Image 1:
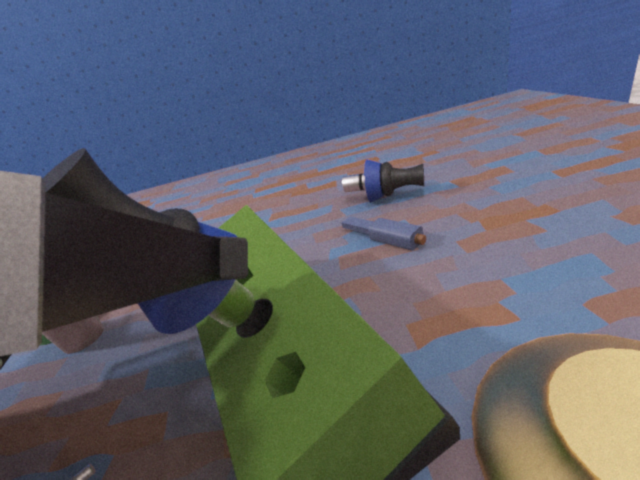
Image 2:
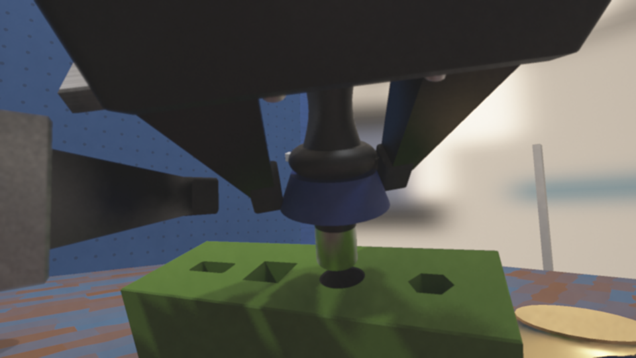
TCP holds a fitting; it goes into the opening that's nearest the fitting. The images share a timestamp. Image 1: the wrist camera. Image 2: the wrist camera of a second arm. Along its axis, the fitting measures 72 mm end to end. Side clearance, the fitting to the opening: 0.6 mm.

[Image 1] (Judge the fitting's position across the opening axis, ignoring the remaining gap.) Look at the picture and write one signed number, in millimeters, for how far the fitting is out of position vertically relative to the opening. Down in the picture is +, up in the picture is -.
+1.5 mm

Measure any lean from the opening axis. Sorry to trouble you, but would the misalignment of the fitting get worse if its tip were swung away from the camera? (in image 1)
Yes

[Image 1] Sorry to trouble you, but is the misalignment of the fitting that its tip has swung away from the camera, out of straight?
Yes

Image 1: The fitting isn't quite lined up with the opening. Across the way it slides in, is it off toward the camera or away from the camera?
away

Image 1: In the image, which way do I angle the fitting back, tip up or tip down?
Tip down

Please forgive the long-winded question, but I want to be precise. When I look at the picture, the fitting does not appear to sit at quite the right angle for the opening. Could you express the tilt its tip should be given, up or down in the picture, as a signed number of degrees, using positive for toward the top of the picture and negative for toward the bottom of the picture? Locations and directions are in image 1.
-4.4°
